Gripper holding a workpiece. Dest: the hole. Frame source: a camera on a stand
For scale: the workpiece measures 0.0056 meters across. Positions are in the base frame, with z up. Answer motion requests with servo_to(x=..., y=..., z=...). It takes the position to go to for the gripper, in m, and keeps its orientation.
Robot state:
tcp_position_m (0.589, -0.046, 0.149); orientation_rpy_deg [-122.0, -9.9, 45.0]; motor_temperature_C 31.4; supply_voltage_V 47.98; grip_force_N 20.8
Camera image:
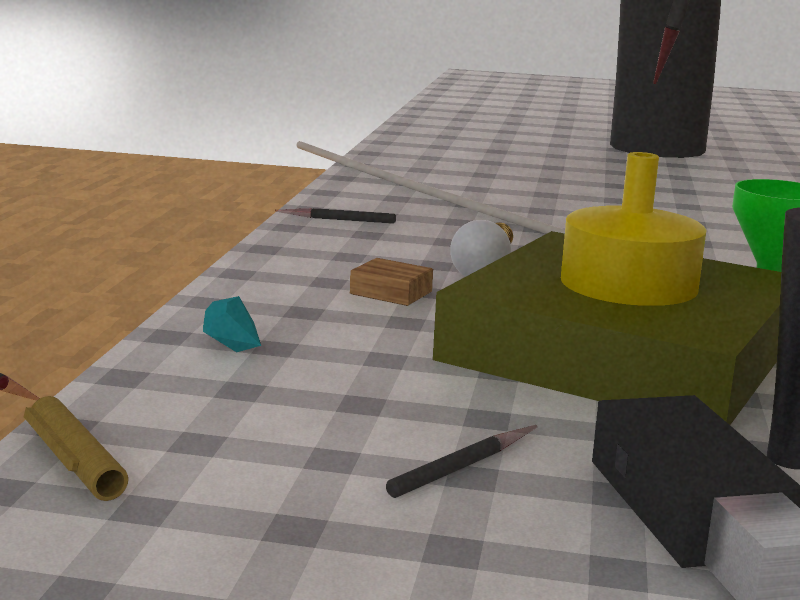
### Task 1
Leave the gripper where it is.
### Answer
servo_to(x=0.589, y=-0.046, z=0.149)
